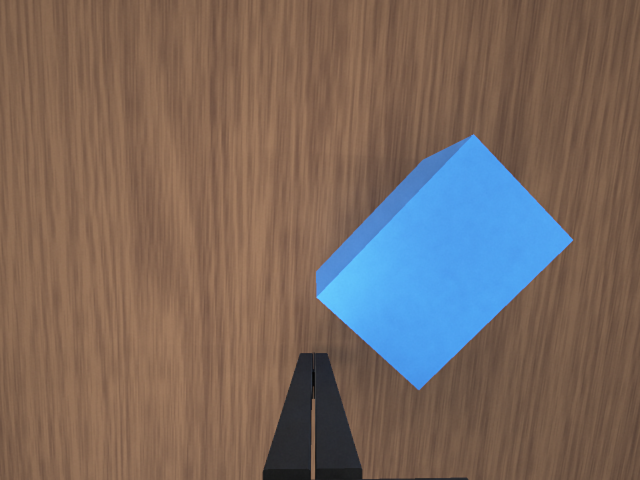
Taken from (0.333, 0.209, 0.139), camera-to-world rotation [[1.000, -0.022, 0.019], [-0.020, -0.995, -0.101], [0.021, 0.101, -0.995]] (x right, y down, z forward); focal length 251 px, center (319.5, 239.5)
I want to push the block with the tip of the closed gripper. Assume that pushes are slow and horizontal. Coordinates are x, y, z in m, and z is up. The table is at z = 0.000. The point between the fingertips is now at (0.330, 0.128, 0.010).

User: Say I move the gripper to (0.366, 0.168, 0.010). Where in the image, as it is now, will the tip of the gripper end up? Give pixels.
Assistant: (379, 291)

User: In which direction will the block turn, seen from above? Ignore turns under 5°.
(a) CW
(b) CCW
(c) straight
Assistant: c

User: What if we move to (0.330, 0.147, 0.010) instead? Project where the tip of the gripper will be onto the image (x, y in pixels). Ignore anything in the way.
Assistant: (312, 332)

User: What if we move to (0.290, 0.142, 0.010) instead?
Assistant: (237, 342)

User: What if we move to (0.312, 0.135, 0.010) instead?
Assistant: (278, 353)
